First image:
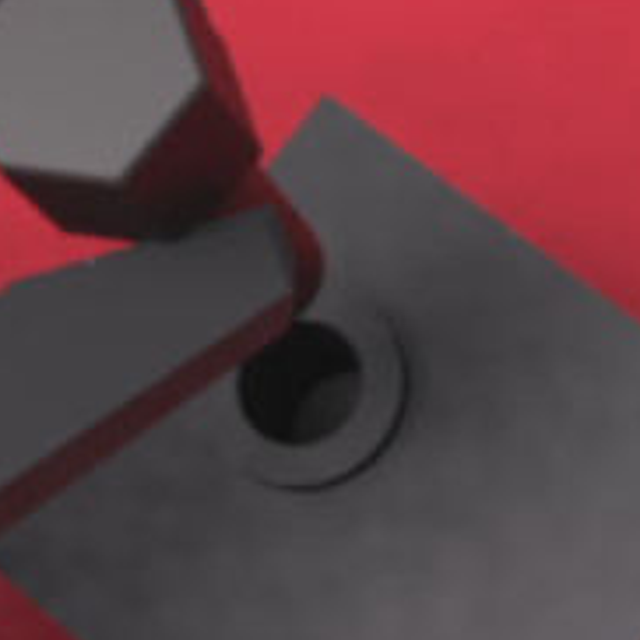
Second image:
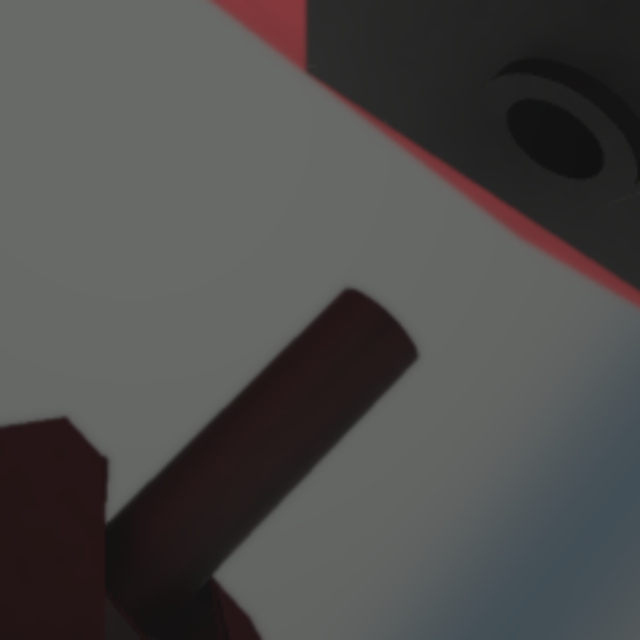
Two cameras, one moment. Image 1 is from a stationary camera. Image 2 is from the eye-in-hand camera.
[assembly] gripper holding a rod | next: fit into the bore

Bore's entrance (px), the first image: (299, 382)
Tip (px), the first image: (261, 269)
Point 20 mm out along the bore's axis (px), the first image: (250, 339)
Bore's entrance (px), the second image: (553, 139)
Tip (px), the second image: (379, 324)
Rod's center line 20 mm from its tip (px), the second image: (273, 432)
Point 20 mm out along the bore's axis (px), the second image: (465, 237)
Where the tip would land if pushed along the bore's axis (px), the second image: (532, 155)
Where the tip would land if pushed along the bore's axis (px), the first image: (346, 349)

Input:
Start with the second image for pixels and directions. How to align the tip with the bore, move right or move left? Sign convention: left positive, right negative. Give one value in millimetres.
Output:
-0.7

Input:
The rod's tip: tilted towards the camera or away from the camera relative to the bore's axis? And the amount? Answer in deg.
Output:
2° towards

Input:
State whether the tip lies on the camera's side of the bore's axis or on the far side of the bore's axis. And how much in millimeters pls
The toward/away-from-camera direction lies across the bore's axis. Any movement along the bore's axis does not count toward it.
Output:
6.2 mm to the far side

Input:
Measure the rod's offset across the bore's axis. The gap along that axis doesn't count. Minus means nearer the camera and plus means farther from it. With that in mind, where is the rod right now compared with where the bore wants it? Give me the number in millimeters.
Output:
+6.2 mm

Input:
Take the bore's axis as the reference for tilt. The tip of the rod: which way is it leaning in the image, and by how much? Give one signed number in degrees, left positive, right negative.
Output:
-2°

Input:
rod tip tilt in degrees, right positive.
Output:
2

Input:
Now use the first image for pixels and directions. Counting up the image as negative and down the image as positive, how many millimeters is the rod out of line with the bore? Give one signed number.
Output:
-3.3 mm

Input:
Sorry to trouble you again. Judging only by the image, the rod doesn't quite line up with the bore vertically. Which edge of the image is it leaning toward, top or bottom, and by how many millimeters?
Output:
Top, 3.3 mm

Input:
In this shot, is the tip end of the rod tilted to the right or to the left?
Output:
It's tilted to the left.

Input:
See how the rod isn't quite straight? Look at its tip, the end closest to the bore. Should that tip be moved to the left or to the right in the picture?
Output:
Right
